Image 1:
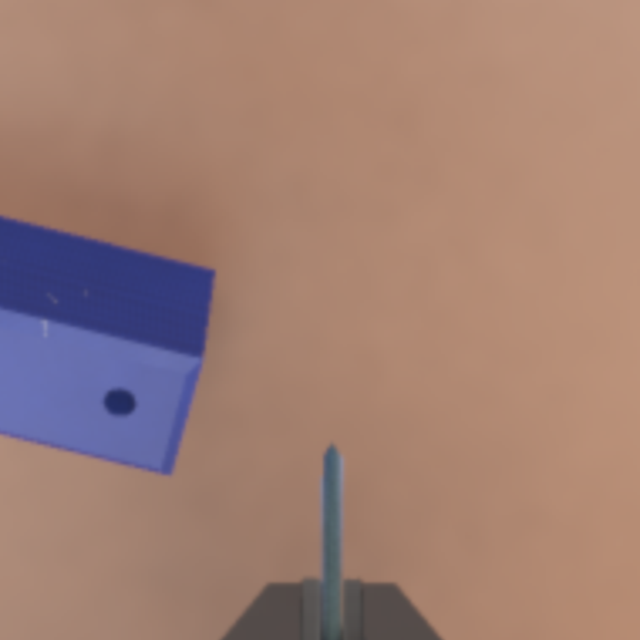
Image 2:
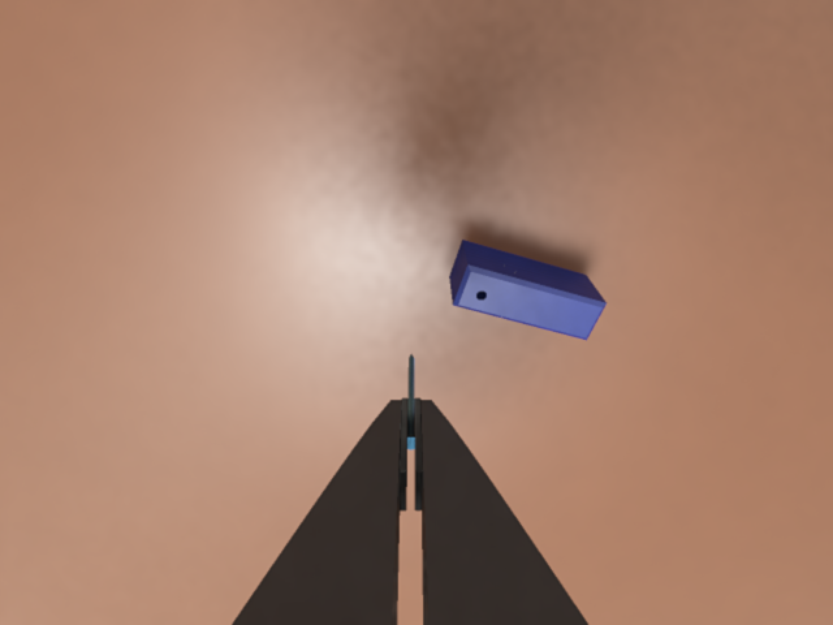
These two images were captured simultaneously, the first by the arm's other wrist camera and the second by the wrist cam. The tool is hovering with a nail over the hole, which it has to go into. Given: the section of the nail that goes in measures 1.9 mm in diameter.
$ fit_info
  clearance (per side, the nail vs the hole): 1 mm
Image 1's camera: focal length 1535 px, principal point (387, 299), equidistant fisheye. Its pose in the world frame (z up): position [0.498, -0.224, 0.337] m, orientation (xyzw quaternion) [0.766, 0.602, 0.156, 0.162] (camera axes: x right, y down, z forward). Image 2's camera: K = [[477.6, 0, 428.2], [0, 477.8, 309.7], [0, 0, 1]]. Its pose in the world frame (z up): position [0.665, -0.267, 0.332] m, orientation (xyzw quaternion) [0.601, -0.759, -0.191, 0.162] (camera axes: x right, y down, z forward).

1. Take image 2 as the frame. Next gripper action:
Move the nail 2.64 cm right and 0.59 cm toward the camera. Then slide it straight in.
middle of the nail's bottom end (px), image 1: (332, 443)
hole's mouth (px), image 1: (119, 402)
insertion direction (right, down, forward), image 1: [-0.04, -0.44, 0.90]
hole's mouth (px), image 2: (481, 295)
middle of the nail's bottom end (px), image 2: (411, 353)
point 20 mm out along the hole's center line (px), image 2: (488, 323)
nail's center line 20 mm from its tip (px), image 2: (411, 390)
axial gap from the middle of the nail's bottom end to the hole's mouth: 2.48 cm
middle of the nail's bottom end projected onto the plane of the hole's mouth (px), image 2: (412, 316)
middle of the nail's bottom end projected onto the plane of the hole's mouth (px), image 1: (329, 334)
